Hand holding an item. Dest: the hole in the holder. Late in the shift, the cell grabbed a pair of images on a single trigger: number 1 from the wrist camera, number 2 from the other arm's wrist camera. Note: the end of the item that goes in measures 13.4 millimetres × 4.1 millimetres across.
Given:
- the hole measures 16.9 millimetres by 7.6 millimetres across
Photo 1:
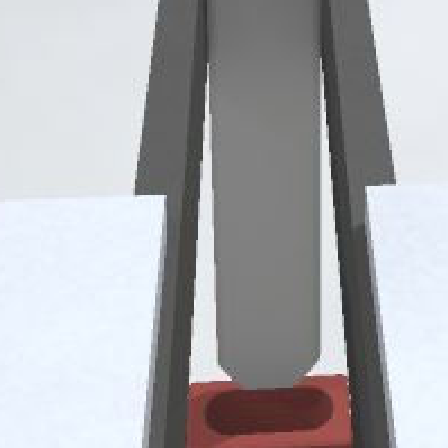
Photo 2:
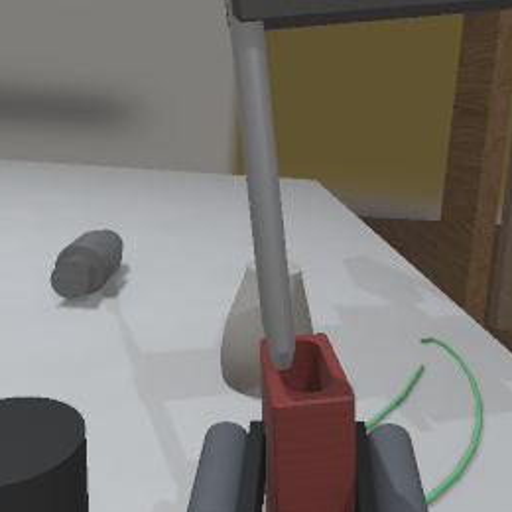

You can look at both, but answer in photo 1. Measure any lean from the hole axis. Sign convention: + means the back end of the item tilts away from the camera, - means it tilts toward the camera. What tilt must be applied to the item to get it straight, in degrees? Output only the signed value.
-4

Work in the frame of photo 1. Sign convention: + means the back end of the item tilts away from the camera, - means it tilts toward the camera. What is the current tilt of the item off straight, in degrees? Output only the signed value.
+4

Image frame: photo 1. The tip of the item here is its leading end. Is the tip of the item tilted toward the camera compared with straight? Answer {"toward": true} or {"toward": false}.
{"toward": true}

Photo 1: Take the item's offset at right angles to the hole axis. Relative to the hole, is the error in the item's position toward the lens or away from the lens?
Away from the lens

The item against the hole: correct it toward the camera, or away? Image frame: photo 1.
toward the camera

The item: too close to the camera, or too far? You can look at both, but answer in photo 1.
Too far
